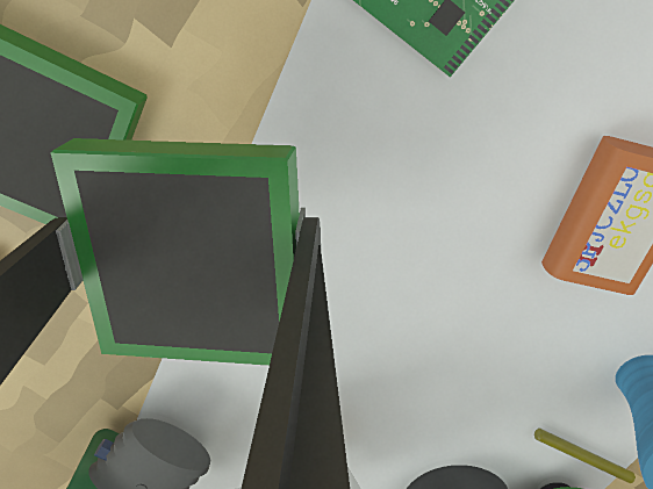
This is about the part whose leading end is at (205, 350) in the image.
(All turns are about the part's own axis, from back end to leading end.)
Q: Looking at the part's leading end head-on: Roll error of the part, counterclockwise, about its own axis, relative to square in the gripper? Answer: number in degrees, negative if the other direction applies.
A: 6
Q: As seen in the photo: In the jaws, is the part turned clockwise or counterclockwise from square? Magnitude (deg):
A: Clockwise, 6°
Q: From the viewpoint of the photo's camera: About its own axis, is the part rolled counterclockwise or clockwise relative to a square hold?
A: Clockwise
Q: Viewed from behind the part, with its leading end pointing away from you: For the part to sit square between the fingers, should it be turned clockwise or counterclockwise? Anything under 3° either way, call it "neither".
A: Counterclockwise
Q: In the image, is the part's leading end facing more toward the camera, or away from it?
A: Away
